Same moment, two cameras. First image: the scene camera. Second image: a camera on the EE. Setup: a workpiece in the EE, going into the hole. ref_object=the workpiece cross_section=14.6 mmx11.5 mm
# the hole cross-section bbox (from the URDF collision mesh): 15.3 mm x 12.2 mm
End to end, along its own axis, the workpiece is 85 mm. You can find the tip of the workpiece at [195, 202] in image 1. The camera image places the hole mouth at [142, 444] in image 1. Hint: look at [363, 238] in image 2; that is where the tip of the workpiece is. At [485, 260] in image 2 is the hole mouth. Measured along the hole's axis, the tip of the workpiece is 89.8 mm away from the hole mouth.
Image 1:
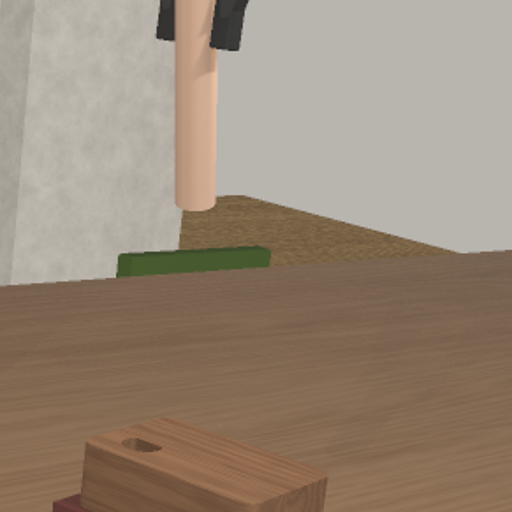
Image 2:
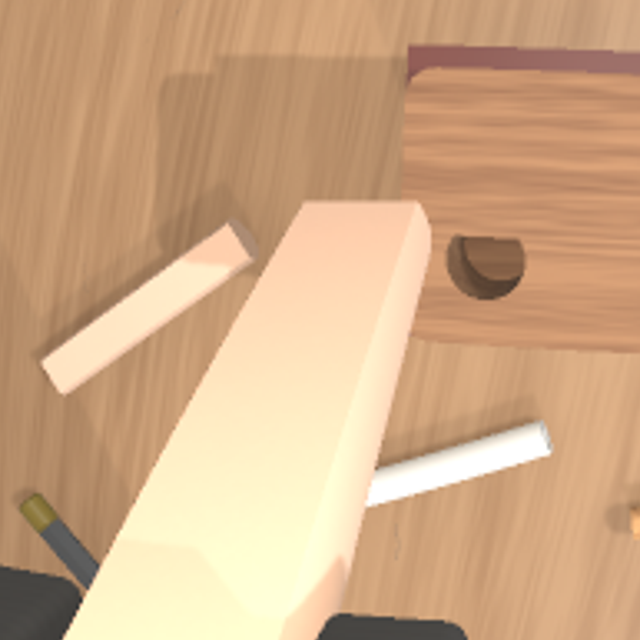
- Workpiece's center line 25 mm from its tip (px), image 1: [195, 138]
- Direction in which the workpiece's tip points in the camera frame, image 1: [0.01, 0.88, 0.48]
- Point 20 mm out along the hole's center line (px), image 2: [468, 278]
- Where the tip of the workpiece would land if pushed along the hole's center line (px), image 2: [485, 174]
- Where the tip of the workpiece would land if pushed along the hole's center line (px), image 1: [168, 436]
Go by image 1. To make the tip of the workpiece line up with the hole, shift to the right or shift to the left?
Left
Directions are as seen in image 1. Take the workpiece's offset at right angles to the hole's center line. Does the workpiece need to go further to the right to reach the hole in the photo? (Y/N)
N
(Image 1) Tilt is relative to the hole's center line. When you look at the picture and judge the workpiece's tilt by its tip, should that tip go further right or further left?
The tip should go further left.
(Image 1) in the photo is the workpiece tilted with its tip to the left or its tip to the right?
right
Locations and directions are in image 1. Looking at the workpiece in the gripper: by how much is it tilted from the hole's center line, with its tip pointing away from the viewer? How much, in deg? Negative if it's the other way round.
16
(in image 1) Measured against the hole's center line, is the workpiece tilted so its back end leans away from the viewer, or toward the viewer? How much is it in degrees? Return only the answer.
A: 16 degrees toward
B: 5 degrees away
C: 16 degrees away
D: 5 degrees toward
A
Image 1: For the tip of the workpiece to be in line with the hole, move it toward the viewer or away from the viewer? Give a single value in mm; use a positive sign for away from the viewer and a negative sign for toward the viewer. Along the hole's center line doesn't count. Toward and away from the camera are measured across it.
-13.3
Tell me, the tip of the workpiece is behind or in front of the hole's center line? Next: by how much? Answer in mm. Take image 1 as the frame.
13.3 mm behind
